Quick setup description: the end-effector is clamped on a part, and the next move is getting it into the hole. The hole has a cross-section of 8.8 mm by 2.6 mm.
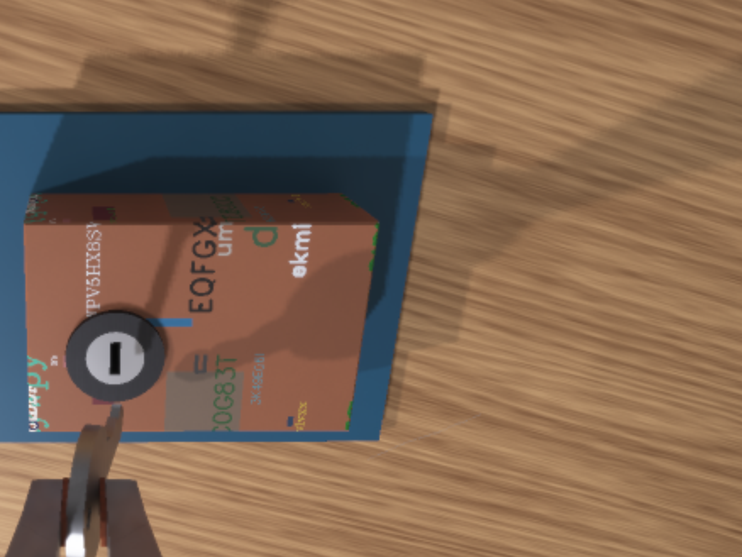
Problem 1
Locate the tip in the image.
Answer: [118, 414]
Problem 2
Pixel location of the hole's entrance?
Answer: [115, 358]
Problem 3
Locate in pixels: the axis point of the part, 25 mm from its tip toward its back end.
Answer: [100, 464]
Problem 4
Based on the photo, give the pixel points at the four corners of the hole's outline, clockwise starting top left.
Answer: [110, 342], [120, 342], [120, 374], [109, 374]
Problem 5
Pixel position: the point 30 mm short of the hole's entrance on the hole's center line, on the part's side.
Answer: [121, 425]
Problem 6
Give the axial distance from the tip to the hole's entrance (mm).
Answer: 11 mm
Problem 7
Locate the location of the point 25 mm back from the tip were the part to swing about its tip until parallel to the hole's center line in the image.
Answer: [125, 479]
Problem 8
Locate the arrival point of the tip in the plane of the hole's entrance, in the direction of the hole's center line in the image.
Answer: [116, 391]
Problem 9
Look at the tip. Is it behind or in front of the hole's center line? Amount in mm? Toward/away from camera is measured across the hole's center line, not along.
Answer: Behind, 9 mm
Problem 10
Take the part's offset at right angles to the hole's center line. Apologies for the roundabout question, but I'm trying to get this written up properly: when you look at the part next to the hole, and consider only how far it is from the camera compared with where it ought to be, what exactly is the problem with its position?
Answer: It's too far from the camera
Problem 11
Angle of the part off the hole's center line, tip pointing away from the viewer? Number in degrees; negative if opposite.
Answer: 9
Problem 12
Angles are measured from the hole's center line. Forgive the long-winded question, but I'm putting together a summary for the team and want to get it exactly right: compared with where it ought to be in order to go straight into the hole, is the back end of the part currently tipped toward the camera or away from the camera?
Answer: Toward
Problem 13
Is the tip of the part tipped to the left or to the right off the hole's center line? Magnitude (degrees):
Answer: Right, 11°
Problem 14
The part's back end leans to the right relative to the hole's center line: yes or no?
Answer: No
